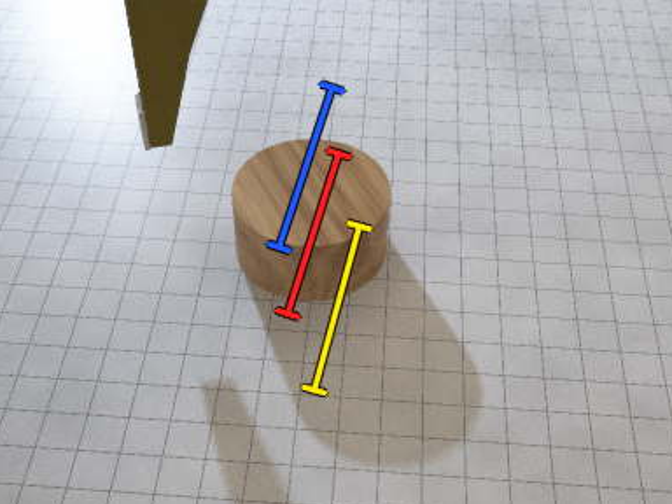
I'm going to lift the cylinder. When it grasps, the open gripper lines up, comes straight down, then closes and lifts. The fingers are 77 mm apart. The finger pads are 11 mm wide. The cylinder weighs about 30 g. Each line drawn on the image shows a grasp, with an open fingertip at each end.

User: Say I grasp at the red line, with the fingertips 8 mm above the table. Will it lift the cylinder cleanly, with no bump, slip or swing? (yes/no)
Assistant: yes
